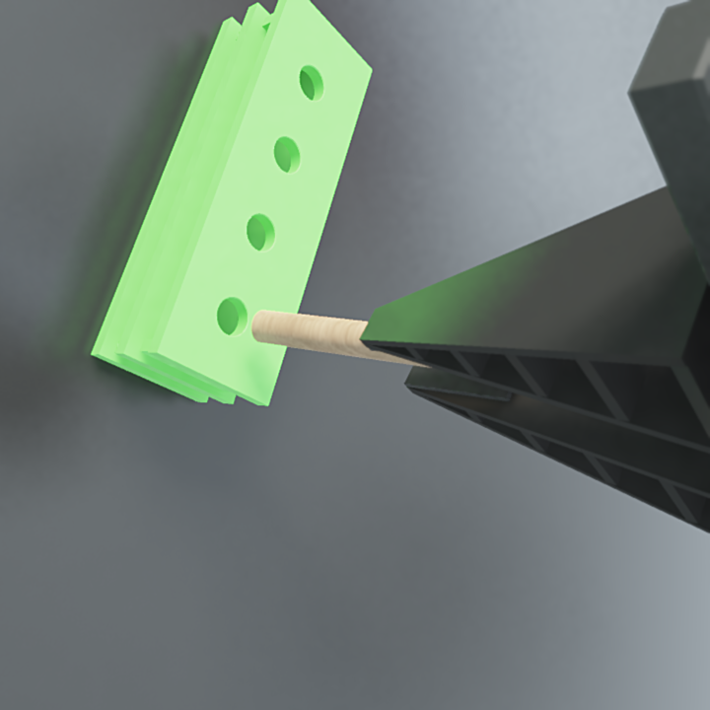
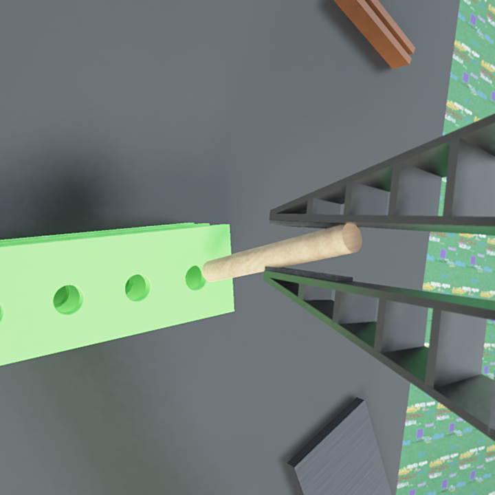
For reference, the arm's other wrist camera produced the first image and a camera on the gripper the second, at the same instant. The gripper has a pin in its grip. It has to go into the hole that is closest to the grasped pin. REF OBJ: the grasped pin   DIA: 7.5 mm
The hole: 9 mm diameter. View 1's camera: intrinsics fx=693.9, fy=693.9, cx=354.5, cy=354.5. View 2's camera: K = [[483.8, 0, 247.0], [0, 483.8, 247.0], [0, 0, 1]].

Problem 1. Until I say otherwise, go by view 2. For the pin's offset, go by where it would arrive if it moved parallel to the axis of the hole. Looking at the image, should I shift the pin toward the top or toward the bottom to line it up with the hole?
Shift it toward the bottom of the image.

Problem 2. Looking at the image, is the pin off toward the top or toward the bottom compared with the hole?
It's off toward the top of the image.

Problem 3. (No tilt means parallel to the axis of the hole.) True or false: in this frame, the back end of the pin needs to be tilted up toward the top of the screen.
False

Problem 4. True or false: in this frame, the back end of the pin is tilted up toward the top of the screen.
True
